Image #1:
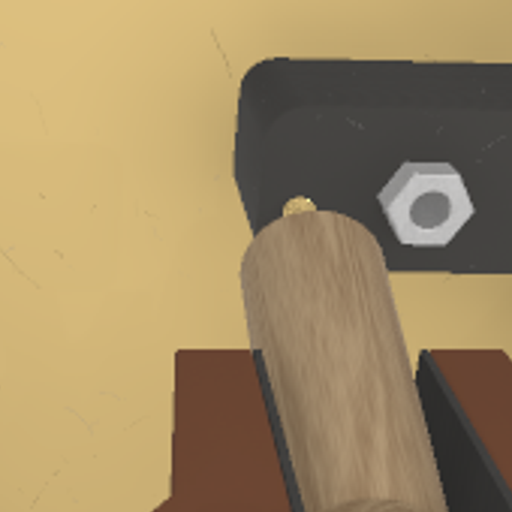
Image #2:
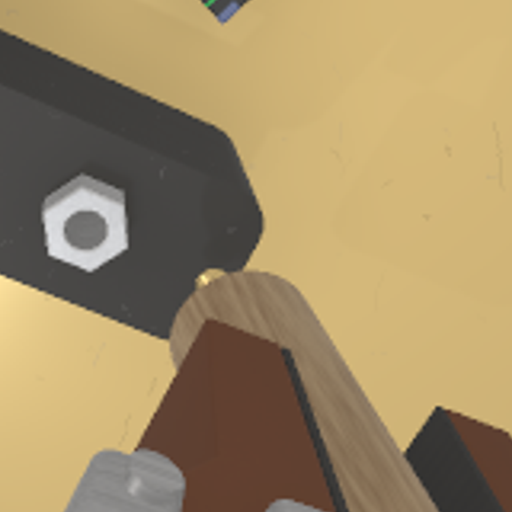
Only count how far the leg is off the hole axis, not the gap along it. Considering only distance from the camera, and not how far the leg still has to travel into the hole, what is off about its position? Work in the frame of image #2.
It is too far from the camera

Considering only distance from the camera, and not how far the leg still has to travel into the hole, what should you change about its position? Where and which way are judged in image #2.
Move it closer to the camera

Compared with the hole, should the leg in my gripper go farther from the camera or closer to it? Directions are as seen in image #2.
It should go closer to the camera.

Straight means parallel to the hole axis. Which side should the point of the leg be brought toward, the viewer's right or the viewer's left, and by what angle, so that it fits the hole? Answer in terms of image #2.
The viewer's right, 7°

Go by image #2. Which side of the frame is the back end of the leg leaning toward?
Right

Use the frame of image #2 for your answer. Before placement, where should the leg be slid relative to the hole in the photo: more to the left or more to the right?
It should be slid more to the left.

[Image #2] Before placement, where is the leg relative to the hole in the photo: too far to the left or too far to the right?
It's too far to the right.
